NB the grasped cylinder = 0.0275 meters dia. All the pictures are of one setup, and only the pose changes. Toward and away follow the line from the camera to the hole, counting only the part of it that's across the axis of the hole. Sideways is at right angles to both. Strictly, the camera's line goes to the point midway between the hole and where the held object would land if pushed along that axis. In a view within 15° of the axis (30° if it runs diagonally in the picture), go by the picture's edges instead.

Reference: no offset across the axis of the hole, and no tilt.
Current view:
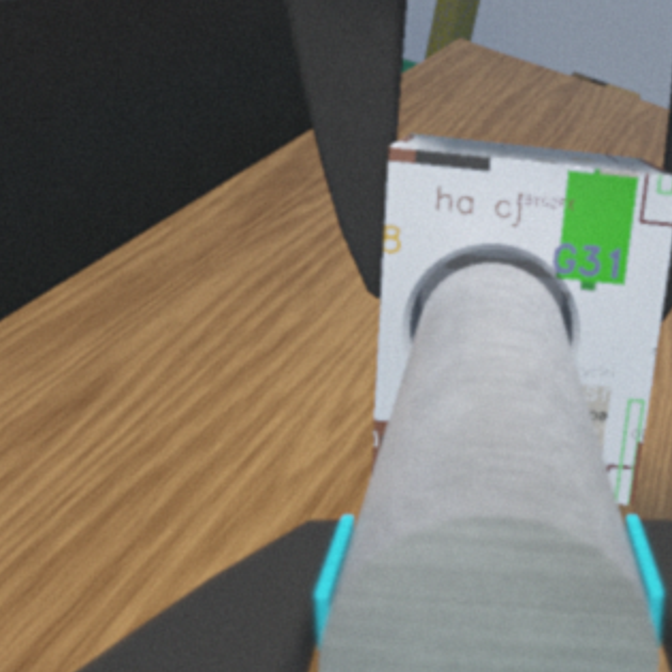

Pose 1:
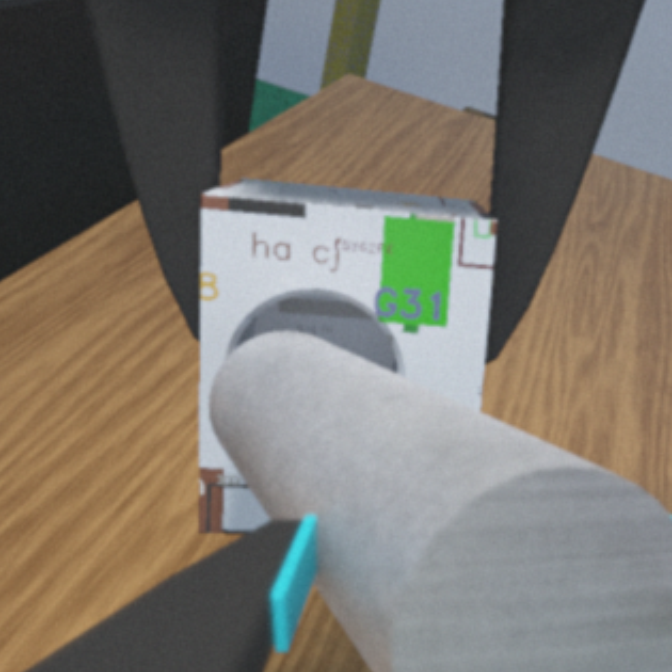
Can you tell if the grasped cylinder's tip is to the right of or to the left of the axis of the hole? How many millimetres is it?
Left, 3 mm

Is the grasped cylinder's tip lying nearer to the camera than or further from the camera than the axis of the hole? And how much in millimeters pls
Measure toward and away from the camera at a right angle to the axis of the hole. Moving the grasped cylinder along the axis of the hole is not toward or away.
Further, 5 mm

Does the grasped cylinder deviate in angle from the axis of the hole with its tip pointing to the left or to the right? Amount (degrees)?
Left, 13°
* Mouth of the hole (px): (315,376)
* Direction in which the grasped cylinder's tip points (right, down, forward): [-0.42, -0.18, 0.89]

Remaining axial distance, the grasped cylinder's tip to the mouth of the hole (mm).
Hard to tell from nearly end-on: about 0 to 12 mm. A look from the side would settle it.

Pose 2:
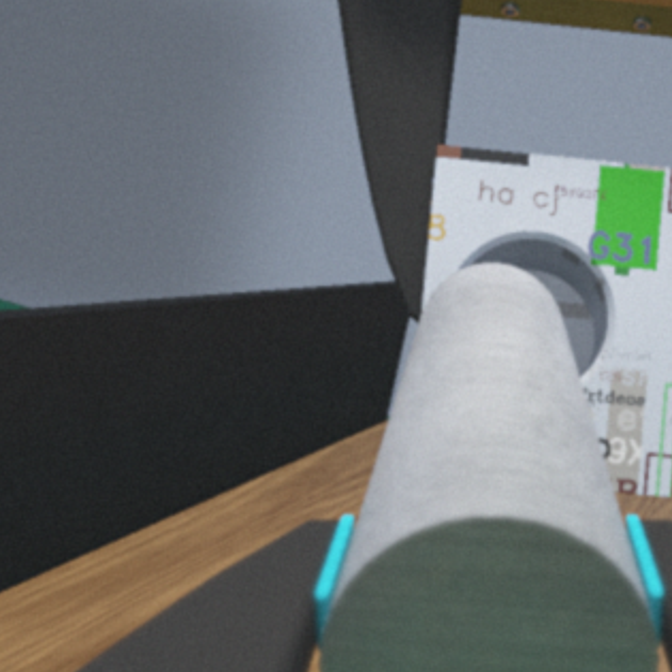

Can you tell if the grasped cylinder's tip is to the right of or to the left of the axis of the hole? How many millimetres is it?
Left, 7 mm

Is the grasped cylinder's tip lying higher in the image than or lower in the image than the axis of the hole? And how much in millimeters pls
Lower, 5 mm

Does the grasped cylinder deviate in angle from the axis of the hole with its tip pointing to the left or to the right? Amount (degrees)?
Left, 1°
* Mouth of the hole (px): (530,316)
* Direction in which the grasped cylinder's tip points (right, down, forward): [-0.05, -0.32, 0.95]

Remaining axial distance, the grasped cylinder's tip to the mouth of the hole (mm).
Hard to tell from nearly end-on: about 0 to 11 mm. A look from the side would settle it.

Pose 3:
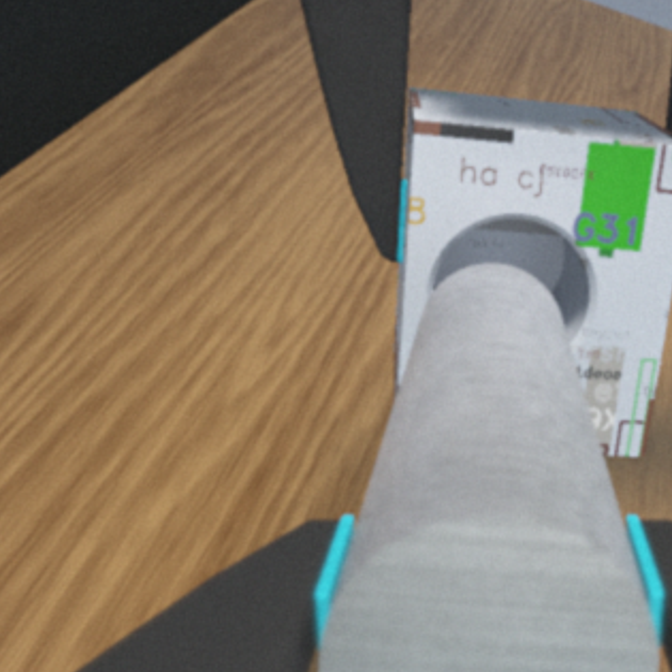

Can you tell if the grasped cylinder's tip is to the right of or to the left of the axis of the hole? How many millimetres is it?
Left, 6 mm

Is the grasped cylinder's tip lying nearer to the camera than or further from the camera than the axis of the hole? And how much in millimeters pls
Further, 2 mm

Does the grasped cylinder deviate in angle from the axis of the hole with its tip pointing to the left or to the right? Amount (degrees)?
Right, 3°
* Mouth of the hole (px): (512,299)
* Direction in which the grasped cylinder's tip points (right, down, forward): [-0.05, -0.32, 0.95]
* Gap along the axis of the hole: 11 mm

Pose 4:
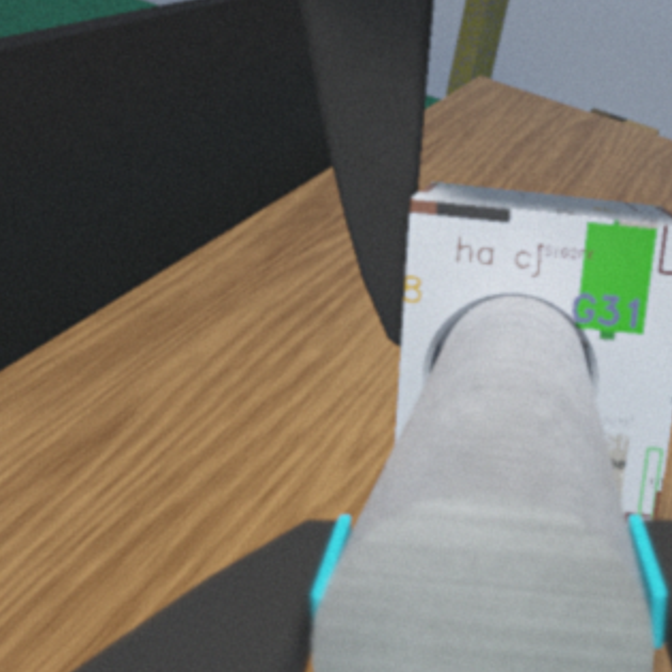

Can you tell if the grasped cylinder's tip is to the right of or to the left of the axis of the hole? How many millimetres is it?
Right, 1 mm

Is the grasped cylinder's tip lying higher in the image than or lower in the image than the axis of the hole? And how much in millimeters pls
Higher, 3 mm

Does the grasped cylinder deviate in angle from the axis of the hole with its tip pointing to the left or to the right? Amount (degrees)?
Right, 1°
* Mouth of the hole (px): (510,381)
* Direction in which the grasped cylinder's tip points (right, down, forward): [-0.01, -0.26, 0.97]

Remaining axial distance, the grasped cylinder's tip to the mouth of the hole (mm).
Hard to tell from nearly end-on: about 0 to 4 mm. A look from the side would settle it.

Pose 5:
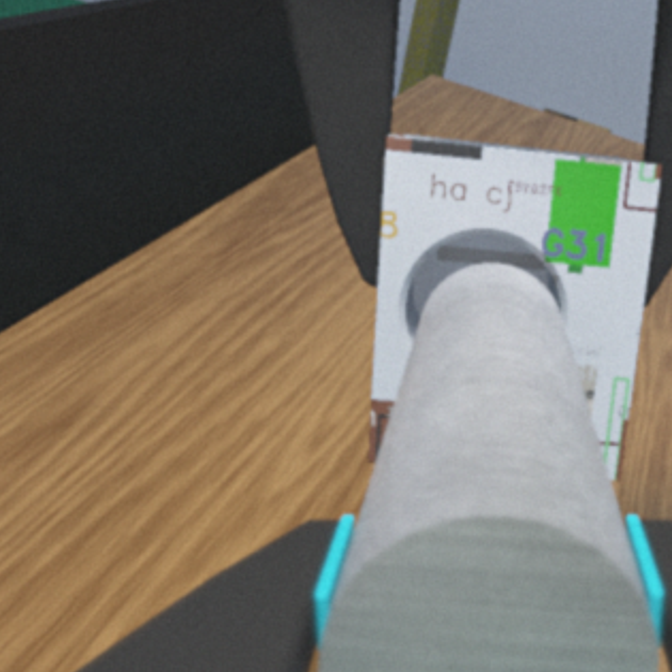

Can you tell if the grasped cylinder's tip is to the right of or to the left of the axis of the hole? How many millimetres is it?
Right, 1 mm

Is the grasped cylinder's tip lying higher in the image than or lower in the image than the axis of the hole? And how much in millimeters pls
Lower, 2 mm

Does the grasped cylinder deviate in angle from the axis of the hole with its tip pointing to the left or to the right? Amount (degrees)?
Right, 2°
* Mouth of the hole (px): (483,314)
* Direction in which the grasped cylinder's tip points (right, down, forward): [-0.05, -0.32, 0.95]

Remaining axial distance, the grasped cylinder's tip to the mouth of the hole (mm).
Hard to tell from nearly end-on: about 0 to 16 mm. A look from the side would settle it.

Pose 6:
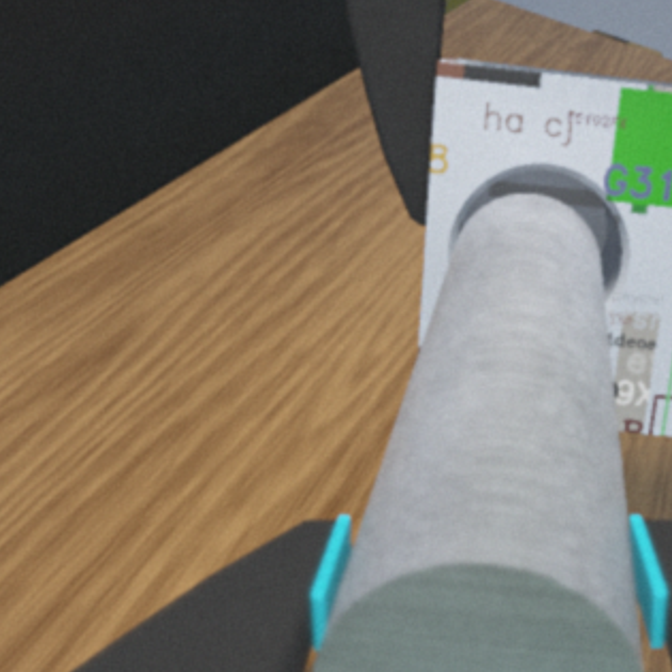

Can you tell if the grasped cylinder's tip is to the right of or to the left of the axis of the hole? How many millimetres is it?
Left, 2 mm

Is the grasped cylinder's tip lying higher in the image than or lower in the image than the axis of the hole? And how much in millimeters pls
Lower, 1 mm

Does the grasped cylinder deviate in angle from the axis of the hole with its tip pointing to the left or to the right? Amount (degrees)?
Right, 3°
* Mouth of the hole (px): (539,256)
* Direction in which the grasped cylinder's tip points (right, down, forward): [0.01, -0.45, 0.90]

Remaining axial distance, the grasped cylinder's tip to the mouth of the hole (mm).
Hard to tell from nearly end-on: about 0 to 6 mm. A look from the side would settle it.

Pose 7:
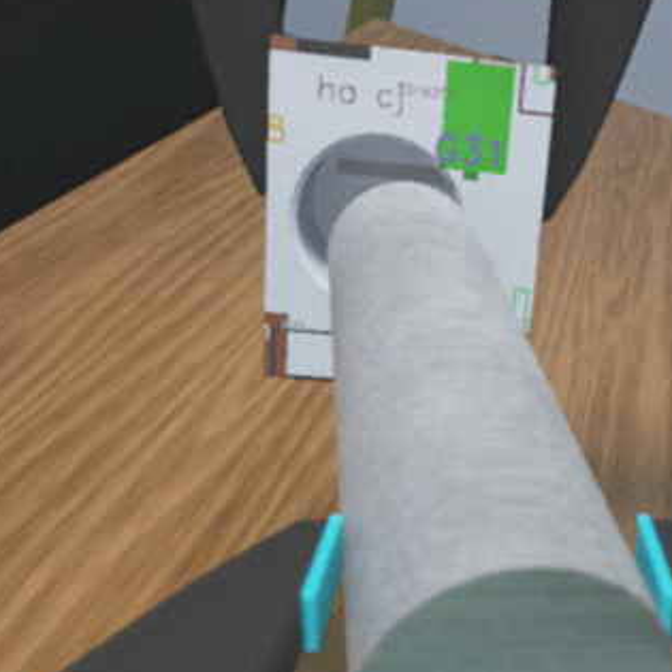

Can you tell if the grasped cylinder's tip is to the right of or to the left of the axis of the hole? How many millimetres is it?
Right, 5 mm

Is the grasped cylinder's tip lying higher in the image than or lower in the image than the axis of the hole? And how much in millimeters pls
Lower, 4 mm

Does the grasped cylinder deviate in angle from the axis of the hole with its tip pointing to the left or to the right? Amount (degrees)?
Left, 5°
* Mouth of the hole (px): (377,222)
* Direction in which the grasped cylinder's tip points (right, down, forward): [-0.20, -0.46, 0.86]

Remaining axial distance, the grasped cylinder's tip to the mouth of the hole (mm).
Hard to tell from nearly end-on: about 0 to 21 mm. A look from the side would settle it.
